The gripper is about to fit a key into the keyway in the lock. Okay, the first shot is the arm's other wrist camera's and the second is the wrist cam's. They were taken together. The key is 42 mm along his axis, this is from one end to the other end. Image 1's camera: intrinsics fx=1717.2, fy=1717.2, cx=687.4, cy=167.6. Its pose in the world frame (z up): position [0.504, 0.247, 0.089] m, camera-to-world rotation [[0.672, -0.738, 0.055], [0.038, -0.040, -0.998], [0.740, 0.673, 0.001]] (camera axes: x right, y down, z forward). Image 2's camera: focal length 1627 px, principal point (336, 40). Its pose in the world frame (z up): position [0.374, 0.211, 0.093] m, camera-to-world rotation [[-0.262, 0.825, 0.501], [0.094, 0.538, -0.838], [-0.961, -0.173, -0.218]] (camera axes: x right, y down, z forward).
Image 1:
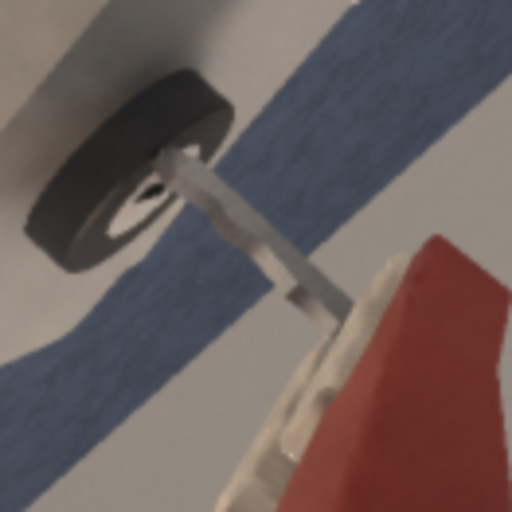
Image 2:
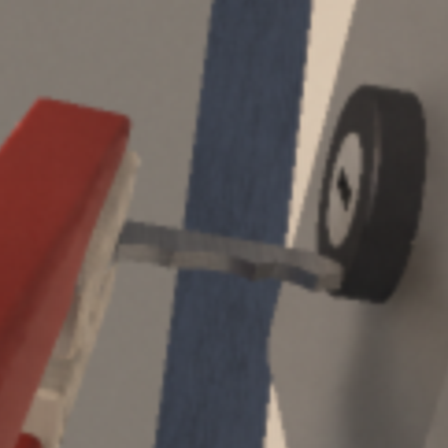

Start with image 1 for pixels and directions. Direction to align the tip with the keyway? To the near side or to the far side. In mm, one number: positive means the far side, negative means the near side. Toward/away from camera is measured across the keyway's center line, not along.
9.9

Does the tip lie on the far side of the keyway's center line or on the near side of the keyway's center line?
Near side
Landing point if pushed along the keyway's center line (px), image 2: (341, 277)
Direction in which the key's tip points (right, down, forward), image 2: [0.96, 0.19, 0.21]
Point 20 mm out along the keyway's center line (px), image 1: (300, 323)
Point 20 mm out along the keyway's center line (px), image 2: (163, 160)
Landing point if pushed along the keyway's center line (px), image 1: (159, 153)

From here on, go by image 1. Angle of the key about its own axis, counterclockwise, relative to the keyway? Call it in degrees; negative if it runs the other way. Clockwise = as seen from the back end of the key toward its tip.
3
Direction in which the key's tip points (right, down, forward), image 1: [-0.73, -0.68, -0.01]
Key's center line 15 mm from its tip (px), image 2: (201, 254)

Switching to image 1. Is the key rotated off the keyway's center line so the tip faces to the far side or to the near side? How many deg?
1° to the near side

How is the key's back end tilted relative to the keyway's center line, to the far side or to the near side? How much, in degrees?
1° to the far side
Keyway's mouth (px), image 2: (344, 189)
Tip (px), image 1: (161, 154)
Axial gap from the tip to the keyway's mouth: 0.2 mm
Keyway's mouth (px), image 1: (154, 190)
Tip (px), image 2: (340, 276)

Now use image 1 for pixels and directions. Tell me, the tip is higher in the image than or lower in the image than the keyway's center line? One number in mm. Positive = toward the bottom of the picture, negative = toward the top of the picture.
-3.0
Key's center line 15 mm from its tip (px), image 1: (276, 261)
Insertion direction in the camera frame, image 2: [0.96, 0.17, 0.22]

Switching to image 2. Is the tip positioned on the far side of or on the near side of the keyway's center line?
Near side
